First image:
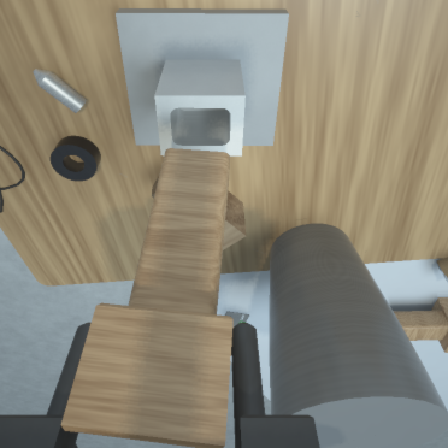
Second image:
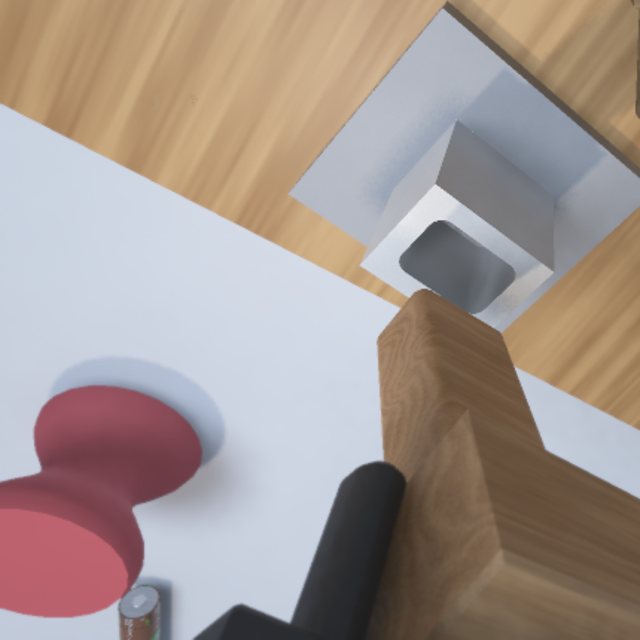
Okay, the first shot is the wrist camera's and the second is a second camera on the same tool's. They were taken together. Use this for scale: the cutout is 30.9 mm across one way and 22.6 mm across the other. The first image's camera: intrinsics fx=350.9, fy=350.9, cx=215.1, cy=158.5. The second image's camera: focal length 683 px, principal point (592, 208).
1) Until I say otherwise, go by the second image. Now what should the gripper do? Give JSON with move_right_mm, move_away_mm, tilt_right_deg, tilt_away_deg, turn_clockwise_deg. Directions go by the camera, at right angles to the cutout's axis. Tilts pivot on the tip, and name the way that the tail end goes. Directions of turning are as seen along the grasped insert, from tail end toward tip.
{"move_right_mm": 0.2, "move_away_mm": -0.4, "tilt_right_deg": -12, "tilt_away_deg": 12, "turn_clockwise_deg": 0}
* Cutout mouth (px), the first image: (200, 127)
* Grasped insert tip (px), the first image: (198, 164)
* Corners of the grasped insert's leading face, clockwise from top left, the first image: (164, 147), (230, 152), (229, 179), (169, 174)
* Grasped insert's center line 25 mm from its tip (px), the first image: (190, 213)
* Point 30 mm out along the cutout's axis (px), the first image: (198, 161)
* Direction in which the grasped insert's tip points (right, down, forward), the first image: [0.10, -0.79, 0.61]
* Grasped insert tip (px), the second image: (441, 340)
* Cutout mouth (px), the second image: (458, 268)
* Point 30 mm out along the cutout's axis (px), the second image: (444, 333)
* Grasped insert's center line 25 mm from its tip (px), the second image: (454, 397)
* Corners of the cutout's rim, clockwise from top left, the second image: (439, 214), (522, 273), (474, 318), (392, 263)
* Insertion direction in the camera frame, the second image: [-0.05, -0.48, 0.87]
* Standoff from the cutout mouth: 32.4 mm
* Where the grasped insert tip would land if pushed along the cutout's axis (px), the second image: (457, 269)
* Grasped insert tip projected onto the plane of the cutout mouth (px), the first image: (200, 126)

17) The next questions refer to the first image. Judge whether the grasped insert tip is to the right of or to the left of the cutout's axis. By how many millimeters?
0.1 mm left

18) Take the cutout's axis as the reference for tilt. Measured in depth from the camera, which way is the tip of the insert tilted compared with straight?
Toward the camera
